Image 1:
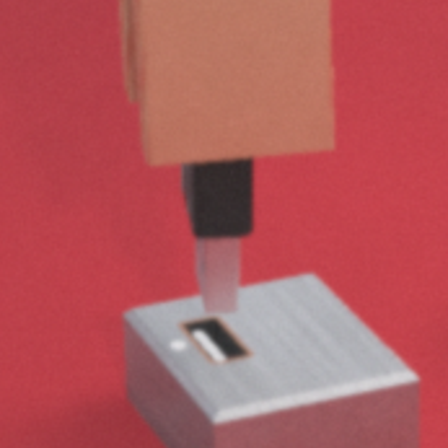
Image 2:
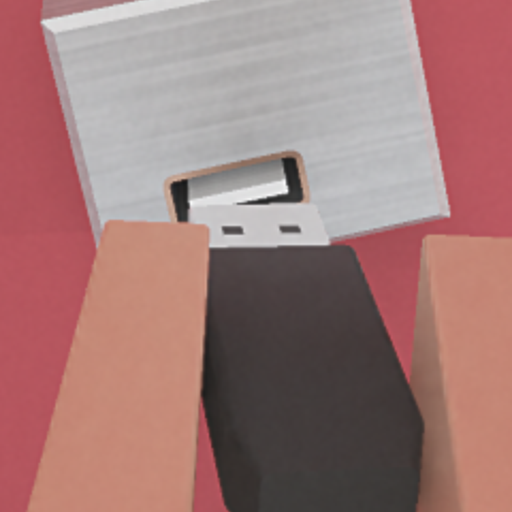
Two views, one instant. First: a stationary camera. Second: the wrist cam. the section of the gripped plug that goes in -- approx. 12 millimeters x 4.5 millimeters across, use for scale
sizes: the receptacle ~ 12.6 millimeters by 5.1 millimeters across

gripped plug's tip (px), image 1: [216, 291]
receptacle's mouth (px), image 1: [215, 339]
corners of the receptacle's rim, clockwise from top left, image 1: [181, 324], [215, 317], [249, 355], [214, 362]
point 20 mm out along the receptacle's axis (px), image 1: [211, 205]
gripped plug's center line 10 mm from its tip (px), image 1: [216, 226]
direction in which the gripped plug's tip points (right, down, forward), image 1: [0.00, 0.88, 0.48]
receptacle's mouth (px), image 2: [237, 191]
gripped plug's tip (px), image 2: [251, 225]
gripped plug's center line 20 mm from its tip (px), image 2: [283, 328]
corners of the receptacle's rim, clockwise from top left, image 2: [168, 182], [295, 155], [305, 201], [179, 228]
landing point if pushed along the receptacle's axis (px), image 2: [247, 189]
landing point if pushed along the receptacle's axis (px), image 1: [218, 342]

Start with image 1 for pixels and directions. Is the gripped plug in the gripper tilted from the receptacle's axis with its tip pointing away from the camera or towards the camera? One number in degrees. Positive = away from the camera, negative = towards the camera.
4

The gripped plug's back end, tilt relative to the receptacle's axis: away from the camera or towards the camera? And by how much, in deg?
4 degrees towards

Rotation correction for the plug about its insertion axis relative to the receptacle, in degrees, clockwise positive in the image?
-15

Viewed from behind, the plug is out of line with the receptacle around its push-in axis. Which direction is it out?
Clockwise

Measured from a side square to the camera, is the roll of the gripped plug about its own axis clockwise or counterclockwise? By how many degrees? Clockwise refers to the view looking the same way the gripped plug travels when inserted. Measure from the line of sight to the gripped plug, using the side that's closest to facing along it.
7 degrees counterclockwise

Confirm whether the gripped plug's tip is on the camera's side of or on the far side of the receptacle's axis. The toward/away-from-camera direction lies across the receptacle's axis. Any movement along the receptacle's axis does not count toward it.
camera's side

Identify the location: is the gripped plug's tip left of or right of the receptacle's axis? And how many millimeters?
0.4 mm right

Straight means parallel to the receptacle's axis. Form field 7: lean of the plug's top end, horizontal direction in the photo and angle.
Right, 2°

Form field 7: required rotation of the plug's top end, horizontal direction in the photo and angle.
Left, 2°
